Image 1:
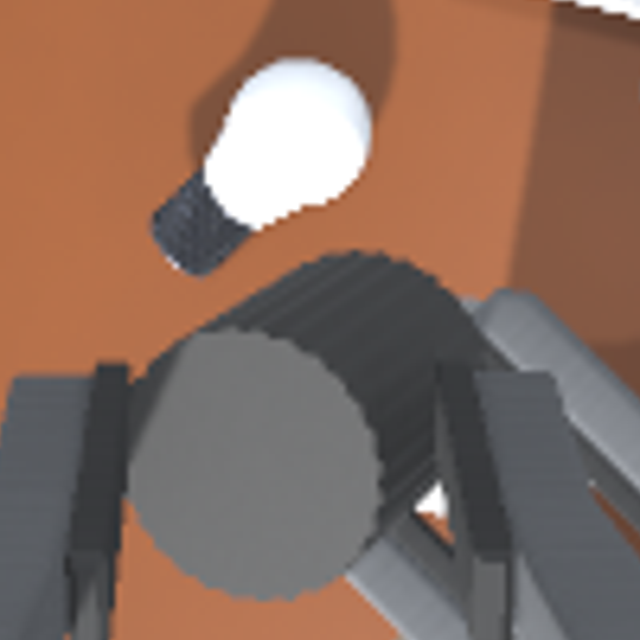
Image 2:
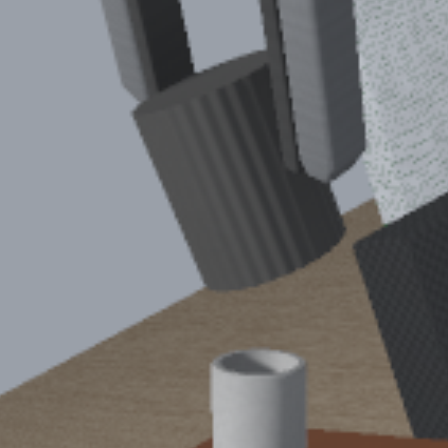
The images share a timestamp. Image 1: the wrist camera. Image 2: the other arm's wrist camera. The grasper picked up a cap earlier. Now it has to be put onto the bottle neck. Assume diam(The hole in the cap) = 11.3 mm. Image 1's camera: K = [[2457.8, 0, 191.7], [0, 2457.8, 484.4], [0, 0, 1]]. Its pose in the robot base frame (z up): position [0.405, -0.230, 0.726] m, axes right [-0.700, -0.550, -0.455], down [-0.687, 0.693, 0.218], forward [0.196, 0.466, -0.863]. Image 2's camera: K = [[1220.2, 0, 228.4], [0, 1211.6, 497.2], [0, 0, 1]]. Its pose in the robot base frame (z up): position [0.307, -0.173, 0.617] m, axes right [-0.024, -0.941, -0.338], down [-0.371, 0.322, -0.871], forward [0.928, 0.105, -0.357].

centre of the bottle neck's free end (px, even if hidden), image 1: (363, 383)
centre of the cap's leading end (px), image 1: (367, 374)
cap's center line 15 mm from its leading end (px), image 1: (271, 448)
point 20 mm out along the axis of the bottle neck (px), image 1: (306, 369)
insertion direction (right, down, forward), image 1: [0.23, 0.00, 0.97]
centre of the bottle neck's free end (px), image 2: (259, 362)
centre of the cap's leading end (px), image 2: (274, 256)
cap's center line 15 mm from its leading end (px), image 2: (219, 115)
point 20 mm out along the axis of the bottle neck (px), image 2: (259, 170)
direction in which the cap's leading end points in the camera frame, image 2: [0.37, 0.82, 0.44]
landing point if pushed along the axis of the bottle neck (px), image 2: (274, 366)
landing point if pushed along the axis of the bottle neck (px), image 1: (396, 382)

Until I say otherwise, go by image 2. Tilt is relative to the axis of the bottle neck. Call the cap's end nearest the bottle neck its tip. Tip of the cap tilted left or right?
Right

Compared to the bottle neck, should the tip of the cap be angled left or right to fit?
Left.

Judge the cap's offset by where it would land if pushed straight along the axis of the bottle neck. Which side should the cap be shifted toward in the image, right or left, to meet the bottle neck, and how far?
Left, 1.6 mm

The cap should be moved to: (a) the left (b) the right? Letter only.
a

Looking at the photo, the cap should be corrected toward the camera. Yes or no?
No

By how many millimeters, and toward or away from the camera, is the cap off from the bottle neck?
1.4 mm toward the camera.

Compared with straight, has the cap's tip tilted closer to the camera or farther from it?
Farther from the camera.

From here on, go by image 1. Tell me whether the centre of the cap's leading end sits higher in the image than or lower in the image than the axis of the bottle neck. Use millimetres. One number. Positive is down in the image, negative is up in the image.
0.0
